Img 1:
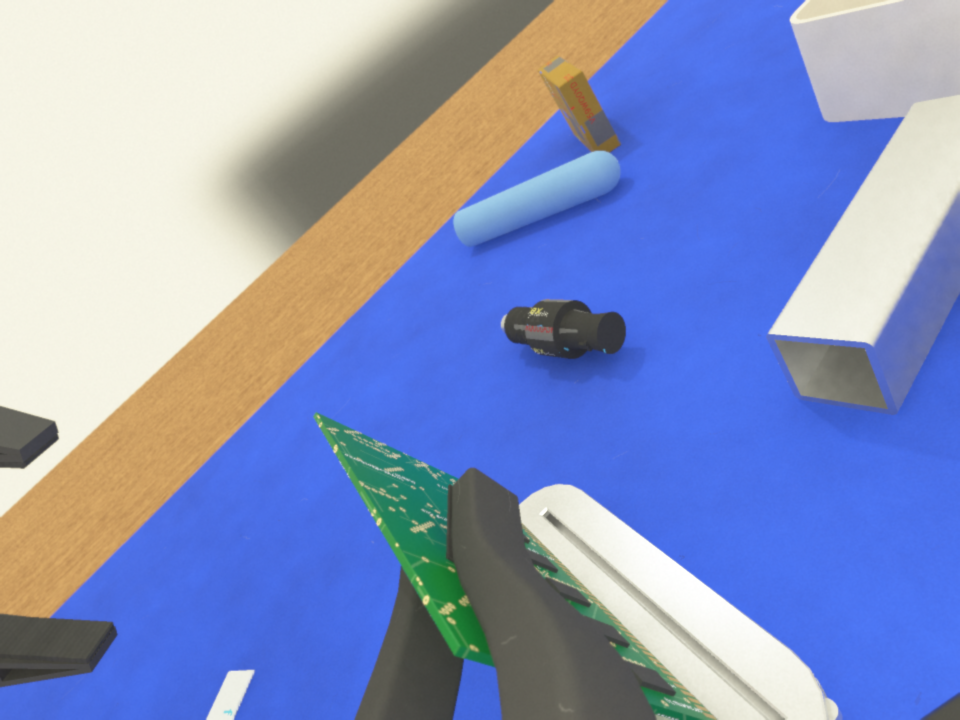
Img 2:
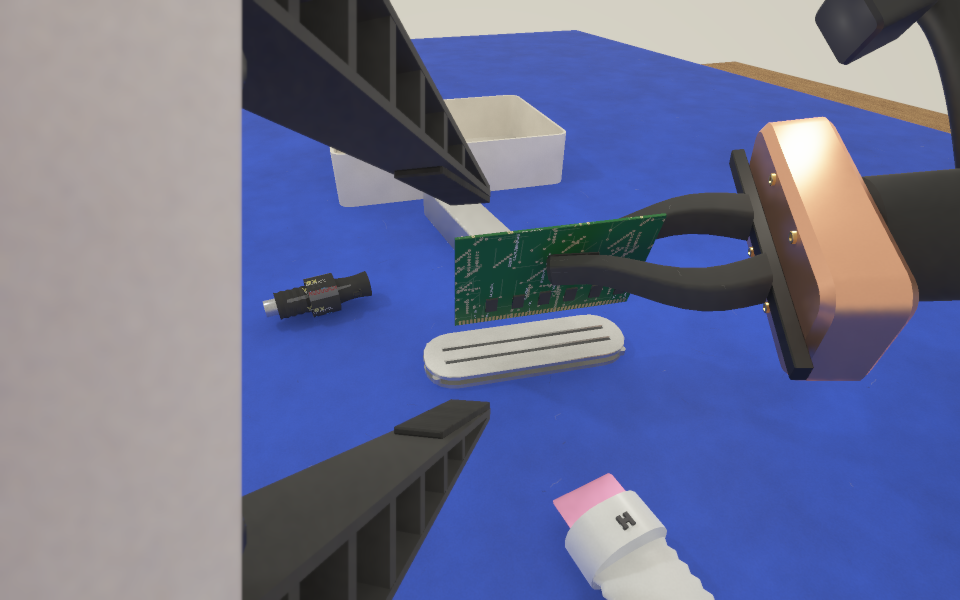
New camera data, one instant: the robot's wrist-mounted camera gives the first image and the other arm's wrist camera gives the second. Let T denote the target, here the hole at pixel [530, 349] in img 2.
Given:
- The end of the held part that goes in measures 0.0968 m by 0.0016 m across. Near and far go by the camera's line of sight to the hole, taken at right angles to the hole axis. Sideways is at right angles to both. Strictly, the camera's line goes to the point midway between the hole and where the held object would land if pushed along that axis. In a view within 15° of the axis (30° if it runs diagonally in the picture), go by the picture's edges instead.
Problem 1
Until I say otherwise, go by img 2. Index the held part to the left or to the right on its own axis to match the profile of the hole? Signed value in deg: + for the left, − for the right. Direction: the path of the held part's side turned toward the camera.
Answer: -1
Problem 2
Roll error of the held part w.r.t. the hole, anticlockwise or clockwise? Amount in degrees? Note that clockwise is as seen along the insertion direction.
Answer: clockwise, 1 degree
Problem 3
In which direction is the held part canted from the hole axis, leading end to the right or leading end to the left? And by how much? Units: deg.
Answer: left, 5 degrees
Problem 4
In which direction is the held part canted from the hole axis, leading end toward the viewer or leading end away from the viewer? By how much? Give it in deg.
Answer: away, 17 degrees
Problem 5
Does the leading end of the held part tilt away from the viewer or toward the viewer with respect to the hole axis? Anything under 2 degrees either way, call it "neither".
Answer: away
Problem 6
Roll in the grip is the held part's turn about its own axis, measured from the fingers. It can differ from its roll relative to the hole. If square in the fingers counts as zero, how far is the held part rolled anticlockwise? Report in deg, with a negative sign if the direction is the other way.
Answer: +19
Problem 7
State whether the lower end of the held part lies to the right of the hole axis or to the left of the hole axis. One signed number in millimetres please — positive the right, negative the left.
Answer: +4.8
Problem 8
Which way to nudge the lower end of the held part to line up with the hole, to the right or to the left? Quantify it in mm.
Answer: left, 4.8 mm
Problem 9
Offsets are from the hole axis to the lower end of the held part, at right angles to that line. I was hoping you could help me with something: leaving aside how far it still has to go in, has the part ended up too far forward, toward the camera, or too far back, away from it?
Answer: back
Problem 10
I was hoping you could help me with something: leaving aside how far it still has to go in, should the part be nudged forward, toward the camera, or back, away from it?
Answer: forward
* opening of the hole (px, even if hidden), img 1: (609, 621)
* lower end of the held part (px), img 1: (579, 584)
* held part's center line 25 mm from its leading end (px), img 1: (507, 554)
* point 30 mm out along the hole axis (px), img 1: (555, 564)
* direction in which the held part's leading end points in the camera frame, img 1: [0.75, 0.44, 0.50]
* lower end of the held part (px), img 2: (542, 312)
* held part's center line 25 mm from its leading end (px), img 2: (549, 283)
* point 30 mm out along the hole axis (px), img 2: (533, 307)
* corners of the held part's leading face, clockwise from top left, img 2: (458, 323), (621, 300), (622, 302), (459, 325)
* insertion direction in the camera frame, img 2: [0.00, 0.81, 0.59]
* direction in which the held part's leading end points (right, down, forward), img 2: [-0.04, 0.60, 0.80]
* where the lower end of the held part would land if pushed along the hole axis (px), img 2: (539, 347)
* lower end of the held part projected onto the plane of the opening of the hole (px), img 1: (623, 631)
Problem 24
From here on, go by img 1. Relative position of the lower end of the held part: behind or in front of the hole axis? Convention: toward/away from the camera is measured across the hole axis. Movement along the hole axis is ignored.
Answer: in front
